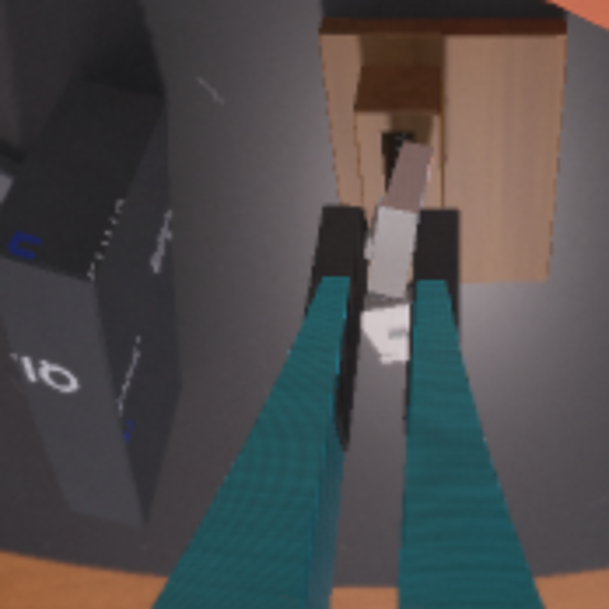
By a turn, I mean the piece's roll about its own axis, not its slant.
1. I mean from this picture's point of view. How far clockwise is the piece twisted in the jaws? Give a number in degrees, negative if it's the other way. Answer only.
9

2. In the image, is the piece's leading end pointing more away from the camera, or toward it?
Away
